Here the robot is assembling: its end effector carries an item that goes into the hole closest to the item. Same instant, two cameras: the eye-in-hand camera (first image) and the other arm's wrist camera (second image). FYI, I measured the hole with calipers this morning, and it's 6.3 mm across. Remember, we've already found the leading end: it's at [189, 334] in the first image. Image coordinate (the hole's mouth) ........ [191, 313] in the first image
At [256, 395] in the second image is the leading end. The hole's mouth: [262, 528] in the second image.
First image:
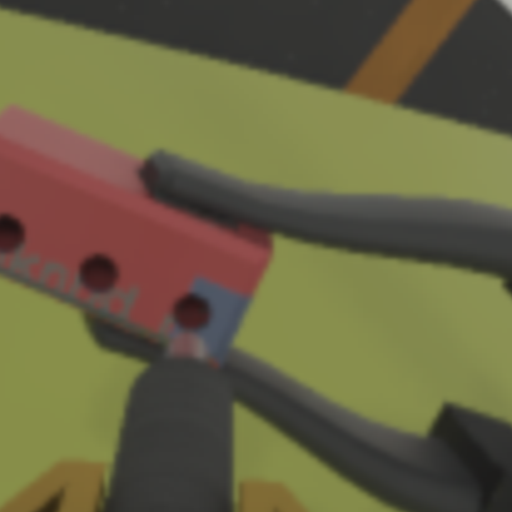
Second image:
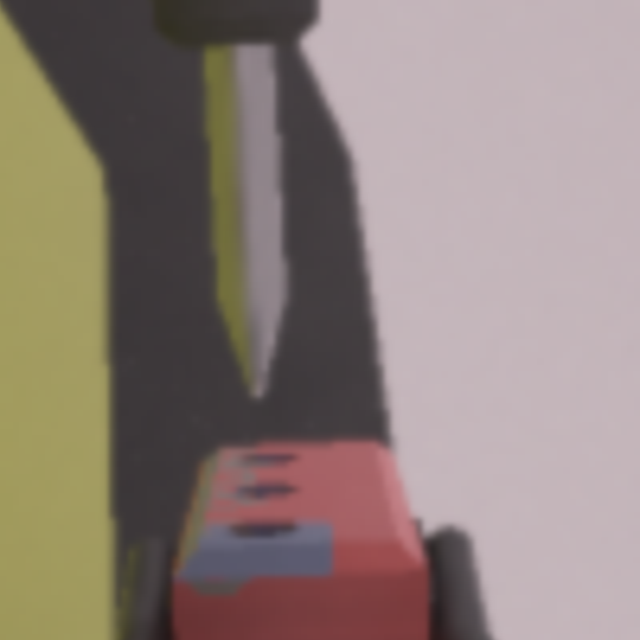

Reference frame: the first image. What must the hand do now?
It's lined up and straight, so push it straight in.
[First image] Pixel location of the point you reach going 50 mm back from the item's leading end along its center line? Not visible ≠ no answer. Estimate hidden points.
[174, 462]
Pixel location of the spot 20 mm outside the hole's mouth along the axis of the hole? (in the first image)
[187, 352]
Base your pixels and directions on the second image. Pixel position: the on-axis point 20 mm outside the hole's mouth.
[250, 294]
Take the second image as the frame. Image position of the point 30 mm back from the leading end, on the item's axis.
[237, 37]
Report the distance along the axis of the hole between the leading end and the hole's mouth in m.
0.0115 m
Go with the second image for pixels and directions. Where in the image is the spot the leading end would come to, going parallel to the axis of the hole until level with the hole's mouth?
[263, 528]
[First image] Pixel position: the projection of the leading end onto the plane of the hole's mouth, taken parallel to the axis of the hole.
[191, 312]
